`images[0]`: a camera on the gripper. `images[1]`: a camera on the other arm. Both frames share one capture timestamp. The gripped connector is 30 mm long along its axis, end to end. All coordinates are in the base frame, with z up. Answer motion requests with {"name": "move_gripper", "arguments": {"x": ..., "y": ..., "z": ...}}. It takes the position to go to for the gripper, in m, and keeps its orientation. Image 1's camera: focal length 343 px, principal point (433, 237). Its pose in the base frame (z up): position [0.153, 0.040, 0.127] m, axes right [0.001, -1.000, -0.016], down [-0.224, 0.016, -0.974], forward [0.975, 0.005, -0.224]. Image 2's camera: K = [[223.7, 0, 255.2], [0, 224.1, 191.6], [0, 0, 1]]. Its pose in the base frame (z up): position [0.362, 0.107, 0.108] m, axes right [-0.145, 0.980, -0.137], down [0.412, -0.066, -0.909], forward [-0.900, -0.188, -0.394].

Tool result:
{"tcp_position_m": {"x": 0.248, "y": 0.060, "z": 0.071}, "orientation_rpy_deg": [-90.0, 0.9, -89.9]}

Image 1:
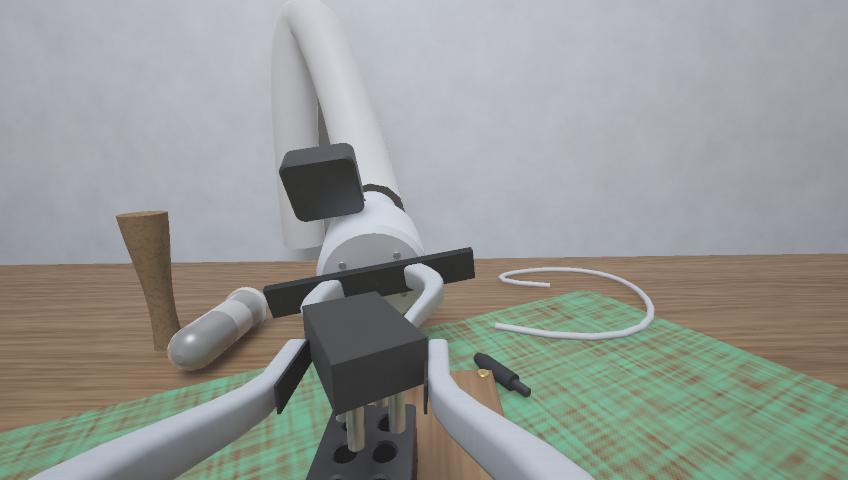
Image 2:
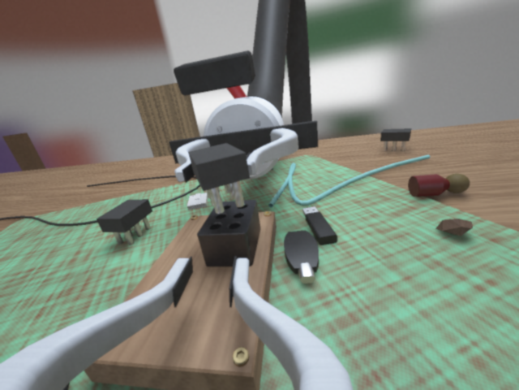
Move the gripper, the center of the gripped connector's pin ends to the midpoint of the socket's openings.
{"name": "move_gripper", "arguments": {"x": 0.245, "y": 0.060, "z": 0.059}}
